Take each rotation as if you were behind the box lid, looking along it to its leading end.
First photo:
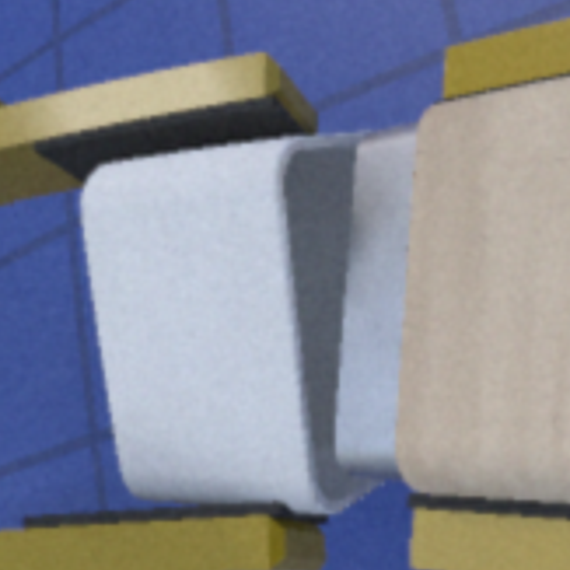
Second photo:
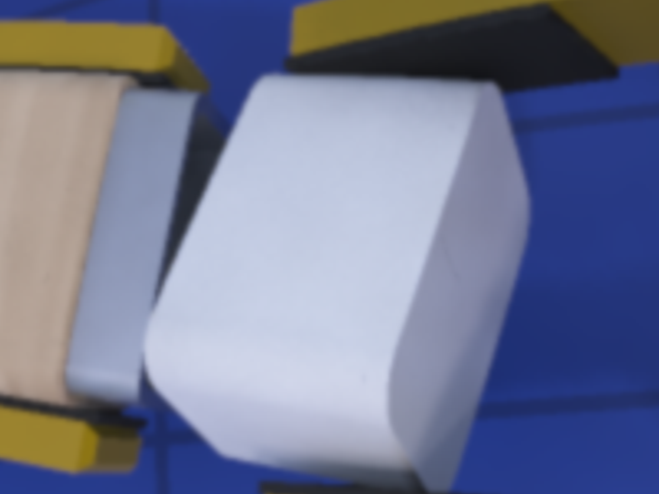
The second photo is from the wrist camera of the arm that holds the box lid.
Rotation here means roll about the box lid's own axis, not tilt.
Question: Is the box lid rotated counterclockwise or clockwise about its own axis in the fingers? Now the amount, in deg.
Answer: 22 deg clockwise
